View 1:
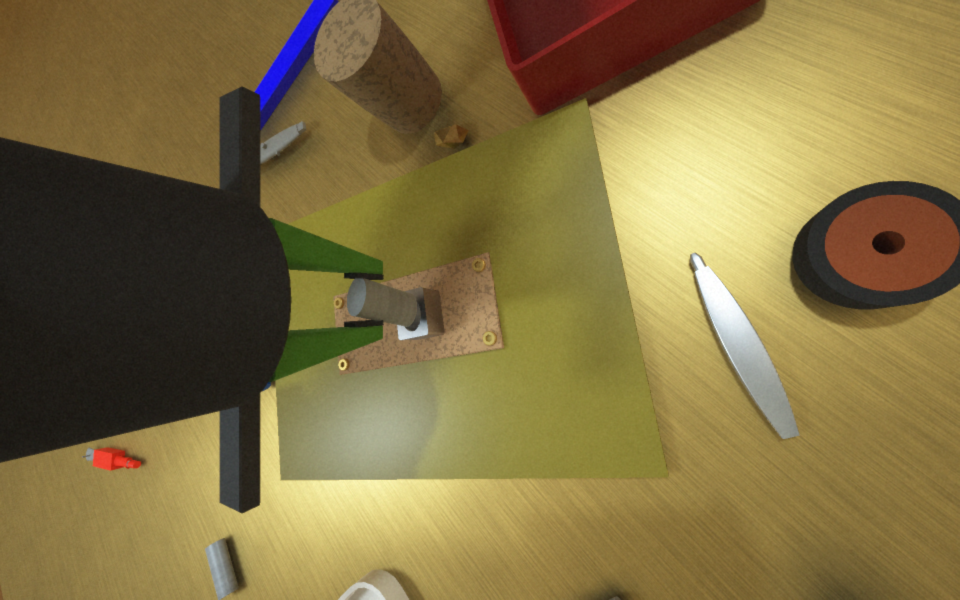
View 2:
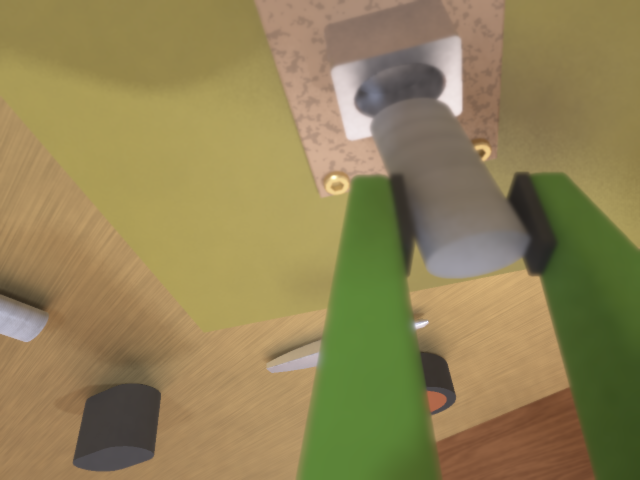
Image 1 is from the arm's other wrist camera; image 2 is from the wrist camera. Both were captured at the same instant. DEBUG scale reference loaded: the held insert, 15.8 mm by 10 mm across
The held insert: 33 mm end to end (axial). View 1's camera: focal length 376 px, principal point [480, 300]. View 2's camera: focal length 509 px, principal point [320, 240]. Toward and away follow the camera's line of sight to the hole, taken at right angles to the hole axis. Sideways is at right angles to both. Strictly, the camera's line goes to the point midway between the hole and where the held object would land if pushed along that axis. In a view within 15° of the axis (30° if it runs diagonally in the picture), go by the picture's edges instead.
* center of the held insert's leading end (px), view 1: [408, 310]
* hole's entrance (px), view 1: [410, 313]
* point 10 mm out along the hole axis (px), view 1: [397, 312]
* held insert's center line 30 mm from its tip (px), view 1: [361, 297]
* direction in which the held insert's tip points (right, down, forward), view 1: [0.46, 0.19, 0.87]
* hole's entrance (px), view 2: [399, 92]
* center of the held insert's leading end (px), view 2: [411, 121]
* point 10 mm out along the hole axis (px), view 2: [410, 125]
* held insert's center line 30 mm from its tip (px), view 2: [471, 240]
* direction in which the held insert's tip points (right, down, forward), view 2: [-0.18, -0.74, 0.65]
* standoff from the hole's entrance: 6 mm
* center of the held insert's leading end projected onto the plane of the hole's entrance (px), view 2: [405, 104]
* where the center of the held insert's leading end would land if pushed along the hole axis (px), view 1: [415, 310]

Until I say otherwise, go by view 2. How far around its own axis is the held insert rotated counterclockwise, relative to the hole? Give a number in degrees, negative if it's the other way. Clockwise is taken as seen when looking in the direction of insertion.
-12

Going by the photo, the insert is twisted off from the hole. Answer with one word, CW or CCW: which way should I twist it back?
CCW

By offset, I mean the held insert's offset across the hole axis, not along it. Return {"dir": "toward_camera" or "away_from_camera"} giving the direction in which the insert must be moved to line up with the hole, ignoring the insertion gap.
{"dir": "toward_camera"}

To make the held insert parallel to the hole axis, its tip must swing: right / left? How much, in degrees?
right, 6°

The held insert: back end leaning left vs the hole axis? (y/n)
no

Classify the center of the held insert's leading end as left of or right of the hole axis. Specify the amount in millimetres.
0 mm

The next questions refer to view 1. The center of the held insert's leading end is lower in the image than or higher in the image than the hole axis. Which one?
higher

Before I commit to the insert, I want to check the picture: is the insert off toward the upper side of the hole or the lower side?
It's off toward the upper side in the picture.
